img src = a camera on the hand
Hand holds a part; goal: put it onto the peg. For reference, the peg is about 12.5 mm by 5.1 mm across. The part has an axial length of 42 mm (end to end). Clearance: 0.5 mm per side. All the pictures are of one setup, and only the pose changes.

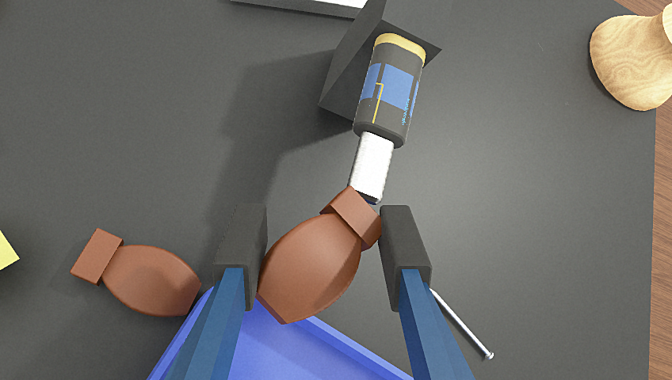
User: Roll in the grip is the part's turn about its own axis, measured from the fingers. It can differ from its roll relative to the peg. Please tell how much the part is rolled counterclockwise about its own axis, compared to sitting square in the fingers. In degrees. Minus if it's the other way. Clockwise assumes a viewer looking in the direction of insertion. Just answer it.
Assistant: -26
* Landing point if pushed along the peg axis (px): (366, 196)

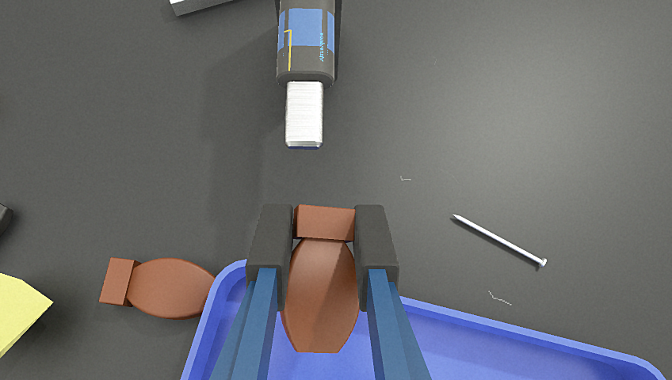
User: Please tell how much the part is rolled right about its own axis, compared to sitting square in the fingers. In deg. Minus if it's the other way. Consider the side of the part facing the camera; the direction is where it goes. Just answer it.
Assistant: +11
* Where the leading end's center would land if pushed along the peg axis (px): (325, 150)

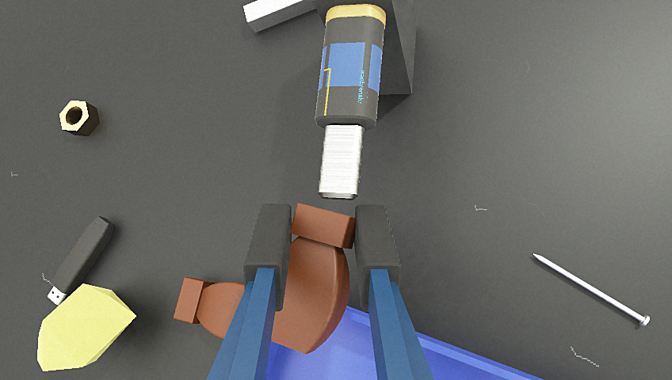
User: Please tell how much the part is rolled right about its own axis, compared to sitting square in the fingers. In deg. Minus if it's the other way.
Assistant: -22
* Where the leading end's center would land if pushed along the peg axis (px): (329, 200)

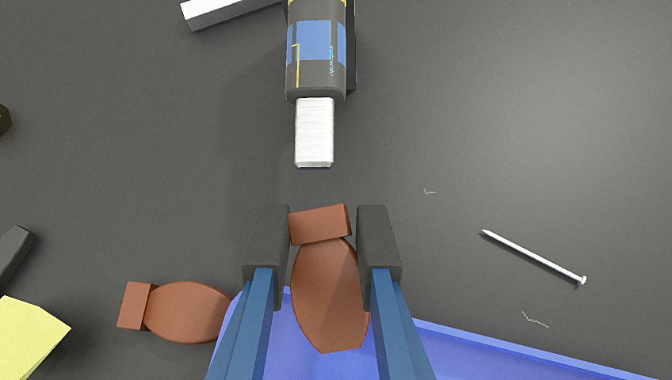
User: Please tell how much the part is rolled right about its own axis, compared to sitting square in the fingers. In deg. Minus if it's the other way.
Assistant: -9
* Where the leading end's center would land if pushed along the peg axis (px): (317, 177)

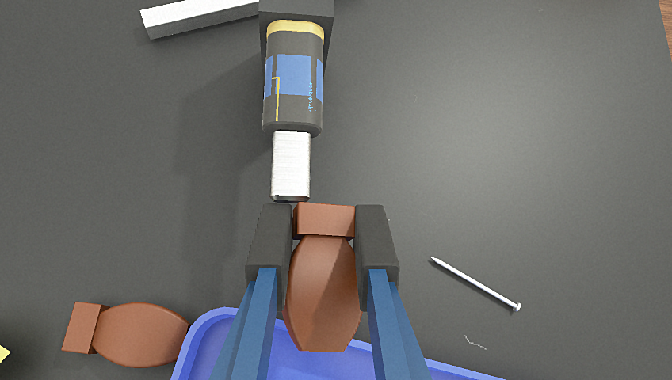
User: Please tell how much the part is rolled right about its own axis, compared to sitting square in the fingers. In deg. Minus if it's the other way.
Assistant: +13
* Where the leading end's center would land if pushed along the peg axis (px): (323, 203)

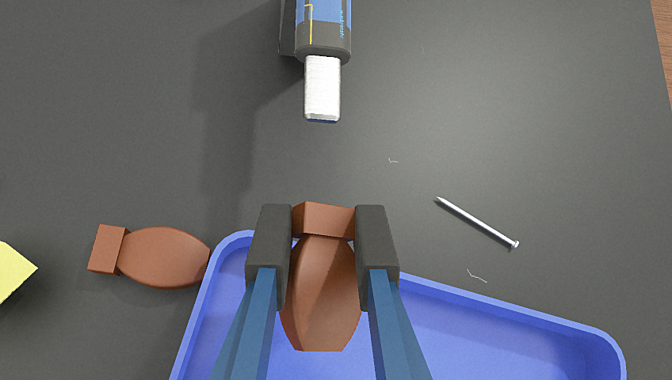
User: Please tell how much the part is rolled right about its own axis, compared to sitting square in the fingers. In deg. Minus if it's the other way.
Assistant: +27
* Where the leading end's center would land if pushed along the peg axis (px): (325, 122)
